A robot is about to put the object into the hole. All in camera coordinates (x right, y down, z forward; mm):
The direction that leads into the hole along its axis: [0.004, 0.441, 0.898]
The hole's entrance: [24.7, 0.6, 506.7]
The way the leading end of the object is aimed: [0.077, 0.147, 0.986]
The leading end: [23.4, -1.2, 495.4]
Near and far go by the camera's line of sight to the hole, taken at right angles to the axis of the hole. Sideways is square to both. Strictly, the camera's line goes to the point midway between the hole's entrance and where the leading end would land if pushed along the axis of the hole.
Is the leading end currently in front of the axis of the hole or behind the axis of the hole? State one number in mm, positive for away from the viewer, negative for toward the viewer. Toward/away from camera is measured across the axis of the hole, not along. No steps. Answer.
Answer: -3.5
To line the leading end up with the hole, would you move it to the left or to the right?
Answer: Right
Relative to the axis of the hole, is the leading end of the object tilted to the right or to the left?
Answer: Right
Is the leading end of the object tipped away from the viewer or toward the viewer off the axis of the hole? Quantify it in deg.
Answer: Away, 18°
